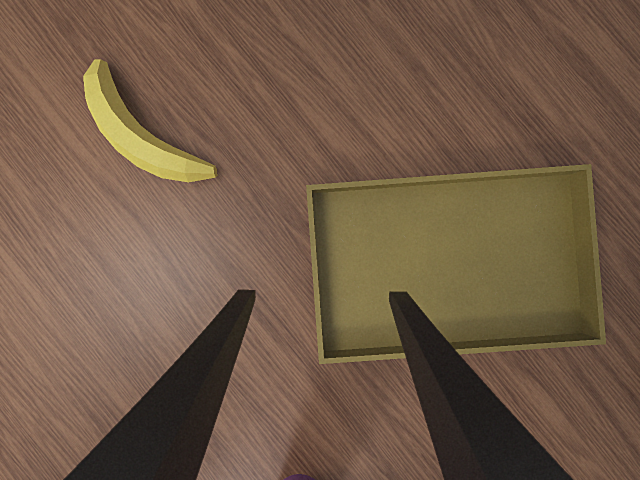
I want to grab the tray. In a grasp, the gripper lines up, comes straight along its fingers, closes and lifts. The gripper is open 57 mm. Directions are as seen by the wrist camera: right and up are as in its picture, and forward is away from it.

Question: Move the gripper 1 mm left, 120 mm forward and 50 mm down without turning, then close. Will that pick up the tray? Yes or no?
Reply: Yes
